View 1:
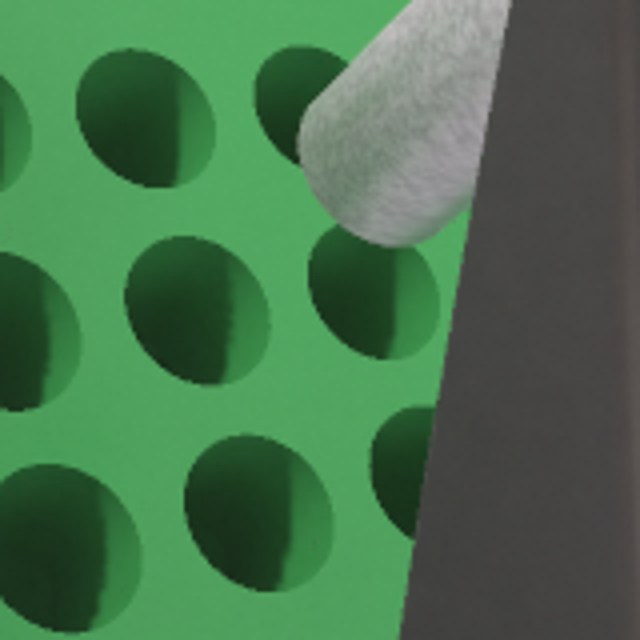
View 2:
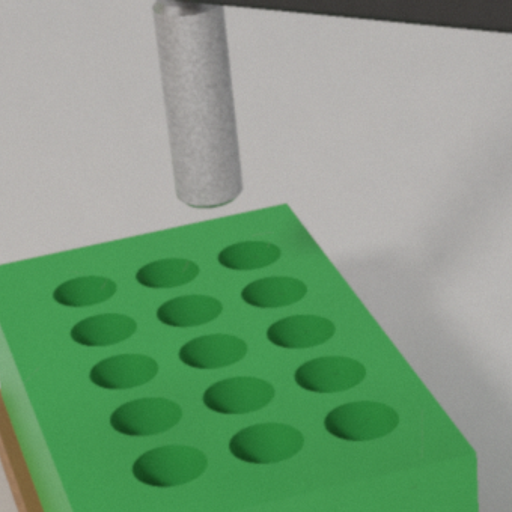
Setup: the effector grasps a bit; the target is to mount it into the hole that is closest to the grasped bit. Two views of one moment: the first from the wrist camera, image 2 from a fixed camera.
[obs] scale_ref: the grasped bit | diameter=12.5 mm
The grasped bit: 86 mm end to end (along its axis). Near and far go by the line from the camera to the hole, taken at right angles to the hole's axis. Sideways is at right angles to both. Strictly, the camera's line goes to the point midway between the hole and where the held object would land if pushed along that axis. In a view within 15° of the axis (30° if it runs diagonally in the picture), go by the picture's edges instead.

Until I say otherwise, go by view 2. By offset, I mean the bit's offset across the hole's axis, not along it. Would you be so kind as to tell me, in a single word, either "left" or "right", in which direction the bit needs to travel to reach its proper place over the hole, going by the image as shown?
left

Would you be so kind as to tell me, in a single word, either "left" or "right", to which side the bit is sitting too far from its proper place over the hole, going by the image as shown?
right

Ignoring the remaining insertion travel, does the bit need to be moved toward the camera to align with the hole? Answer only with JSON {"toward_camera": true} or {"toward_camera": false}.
{"toward_camera": false}
